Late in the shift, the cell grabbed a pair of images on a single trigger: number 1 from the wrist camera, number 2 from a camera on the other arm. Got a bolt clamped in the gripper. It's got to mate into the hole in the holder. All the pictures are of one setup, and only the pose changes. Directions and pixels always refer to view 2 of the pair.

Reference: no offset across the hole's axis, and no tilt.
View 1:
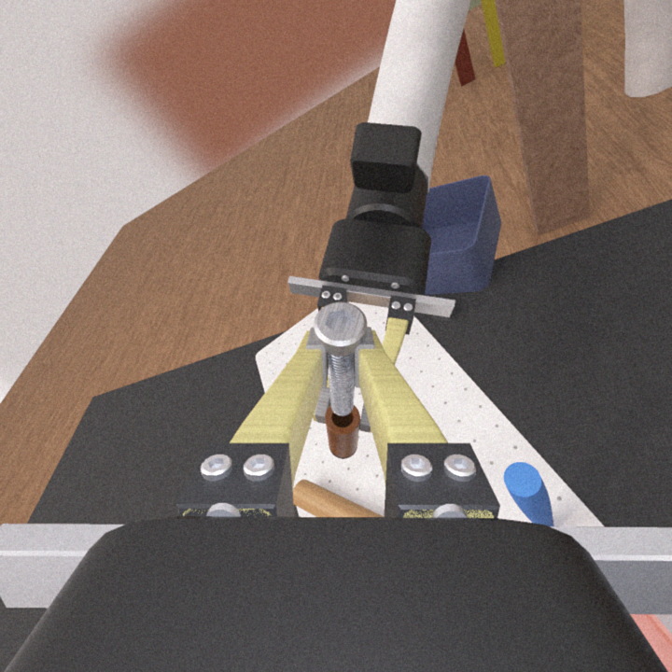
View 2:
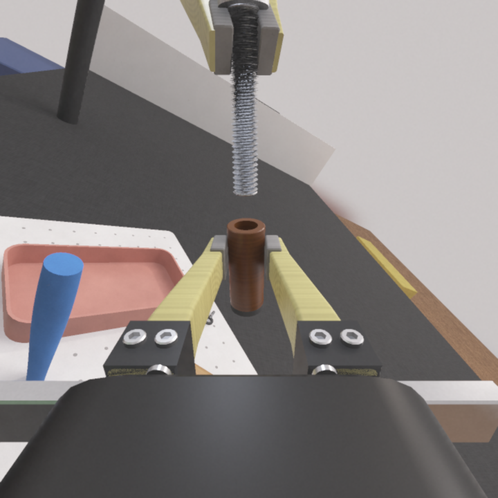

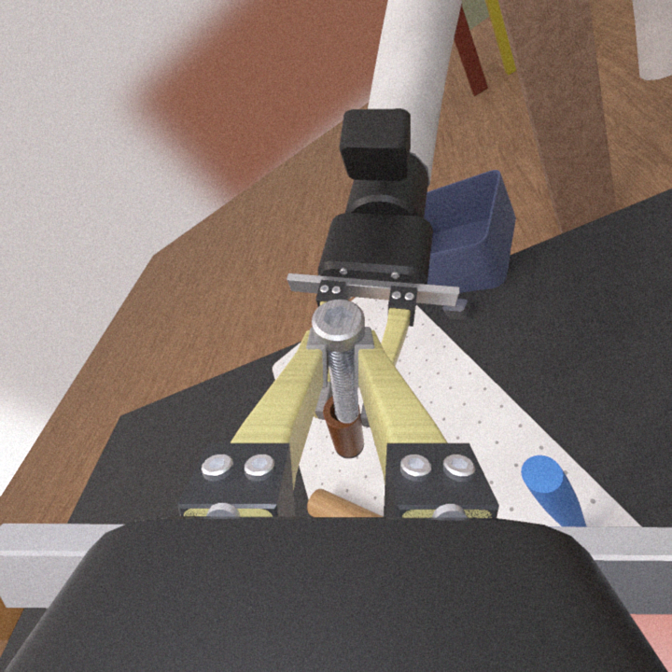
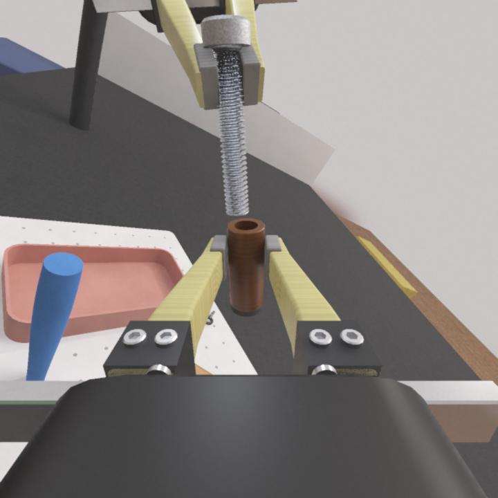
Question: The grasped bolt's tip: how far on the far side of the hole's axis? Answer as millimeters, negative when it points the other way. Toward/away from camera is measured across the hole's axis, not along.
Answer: 3.5

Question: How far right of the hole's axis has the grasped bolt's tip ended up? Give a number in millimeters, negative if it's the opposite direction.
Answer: -4.3

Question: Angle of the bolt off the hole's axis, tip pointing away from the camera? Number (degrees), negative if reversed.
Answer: 2

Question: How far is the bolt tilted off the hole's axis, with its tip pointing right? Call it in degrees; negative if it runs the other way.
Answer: 2
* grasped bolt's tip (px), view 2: (237, 212)
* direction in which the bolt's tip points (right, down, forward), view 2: [0.04, 0.86, 0.52]

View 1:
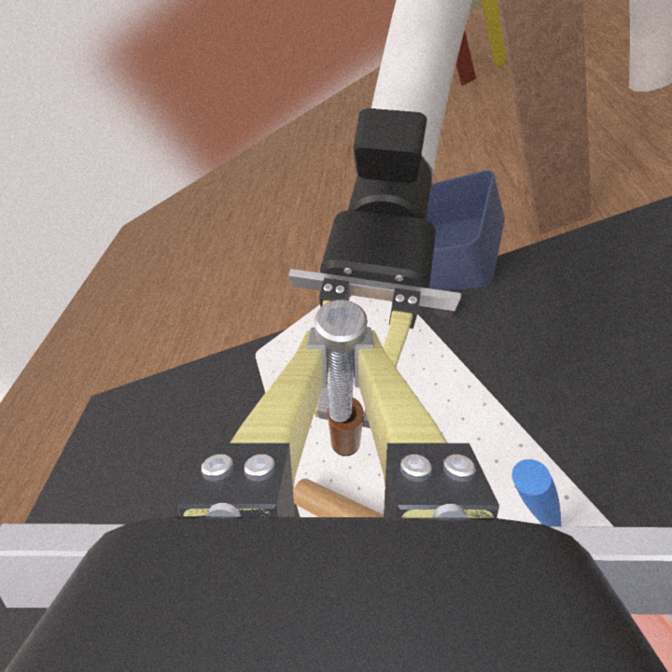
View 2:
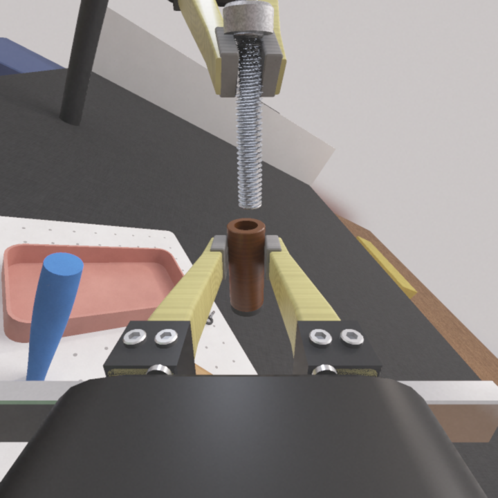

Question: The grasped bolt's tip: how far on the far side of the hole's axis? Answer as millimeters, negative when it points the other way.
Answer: 3.6

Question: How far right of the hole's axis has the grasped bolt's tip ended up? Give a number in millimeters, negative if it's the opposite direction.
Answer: 2.2

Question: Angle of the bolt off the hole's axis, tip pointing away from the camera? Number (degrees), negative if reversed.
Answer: 4

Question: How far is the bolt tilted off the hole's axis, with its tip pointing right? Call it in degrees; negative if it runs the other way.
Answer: 0
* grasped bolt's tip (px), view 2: (250, 205)
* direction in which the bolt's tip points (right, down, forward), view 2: [0.01, 0.84, 0.54]

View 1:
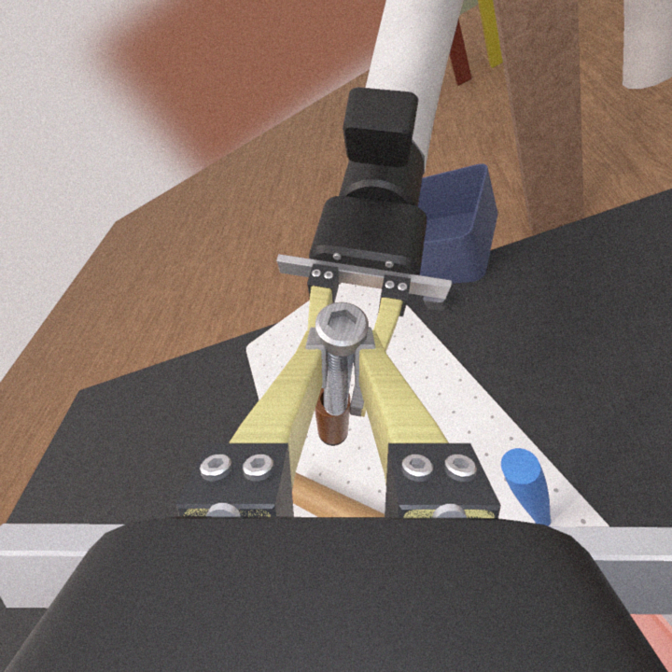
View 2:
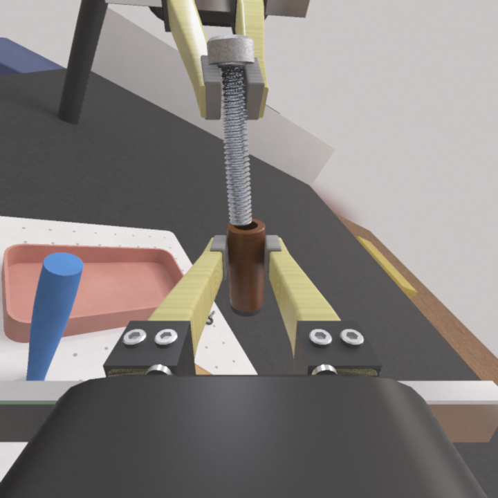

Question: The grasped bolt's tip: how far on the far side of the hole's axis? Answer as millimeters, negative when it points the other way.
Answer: 3.5

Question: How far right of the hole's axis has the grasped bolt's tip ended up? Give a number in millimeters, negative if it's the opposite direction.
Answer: -2.7

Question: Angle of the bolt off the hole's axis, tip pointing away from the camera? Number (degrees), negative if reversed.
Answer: 0

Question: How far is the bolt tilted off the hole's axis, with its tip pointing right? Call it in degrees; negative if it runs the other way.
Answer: 2
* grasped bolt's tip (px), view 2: (240, 222)
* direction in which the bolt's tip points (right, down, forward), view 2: [0.04, 0.87, 0.49]

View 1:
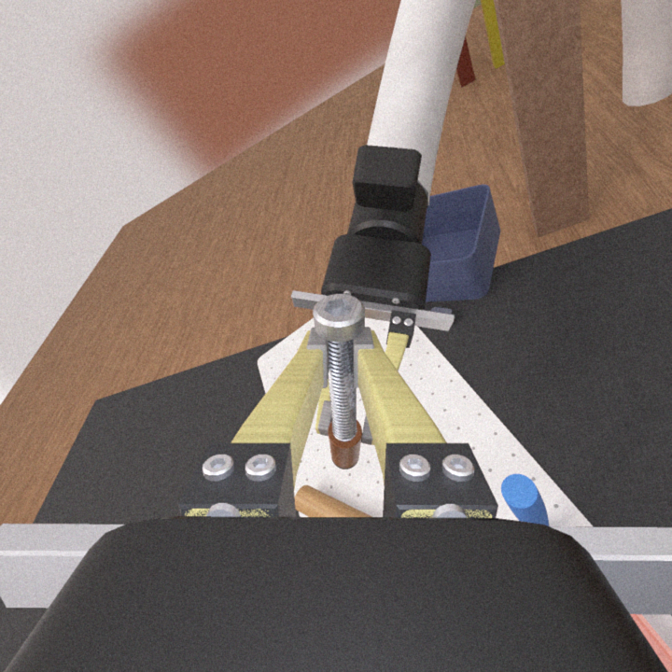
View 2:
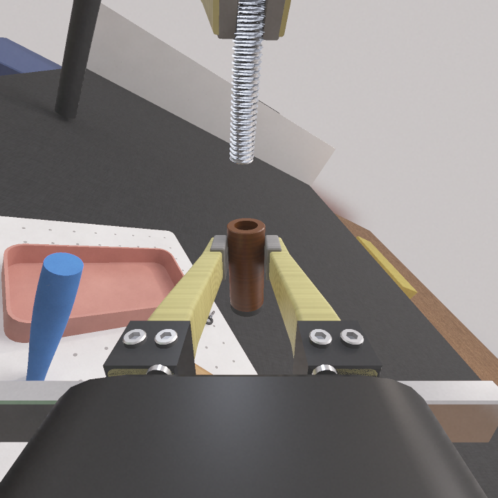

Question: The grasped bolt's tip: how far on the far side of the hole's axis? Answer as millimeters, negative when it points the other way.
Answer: 10.1

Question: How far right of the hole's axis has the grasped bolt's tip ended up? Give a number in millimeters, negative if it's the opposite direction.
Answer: -1.8

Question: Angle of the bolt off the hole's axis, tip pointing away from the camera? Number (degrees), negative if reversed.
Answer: 15

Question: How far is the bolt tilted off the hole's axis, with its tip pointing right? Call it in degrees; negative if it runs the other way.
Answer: -4
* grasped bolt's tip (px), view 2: (241, 159)
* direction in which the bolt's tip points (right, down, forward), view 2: [-0.07, 0.72, 0.69]

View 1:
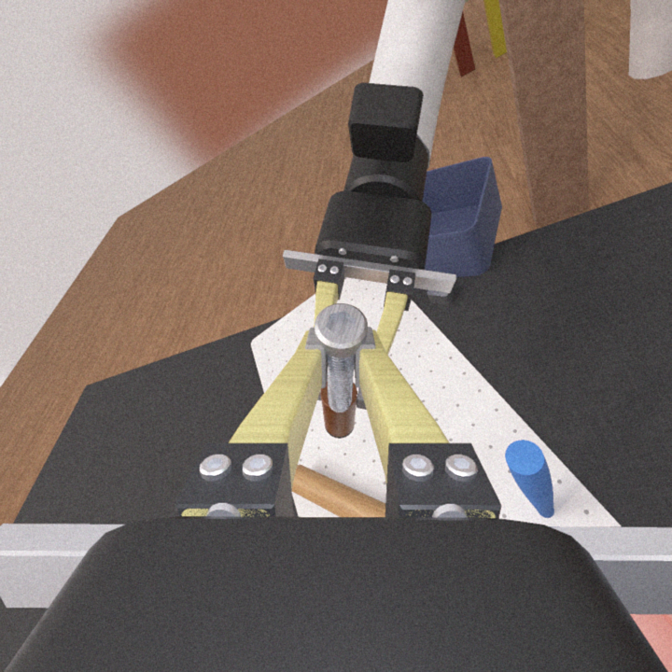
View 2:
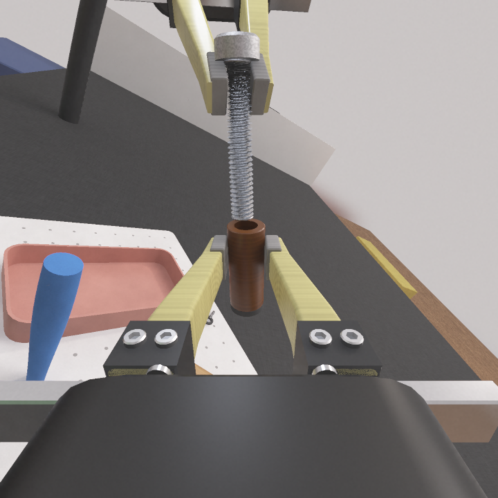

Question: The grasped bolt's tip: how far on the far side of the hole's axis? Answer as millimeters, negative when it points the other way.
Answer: 6.3

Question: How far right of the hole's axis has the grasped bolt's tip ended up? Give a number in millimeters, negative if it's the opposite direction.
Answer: -1.7

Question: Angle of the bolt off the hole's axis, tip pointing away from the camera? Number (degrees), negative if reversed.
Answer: -1

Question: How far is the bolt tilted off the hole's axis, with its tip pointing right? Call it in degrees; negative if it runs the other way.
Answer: 1
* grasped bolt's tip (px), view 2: (242, 217)
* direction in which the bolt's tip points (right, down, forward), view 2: [0.02, 0.88, 0.47]
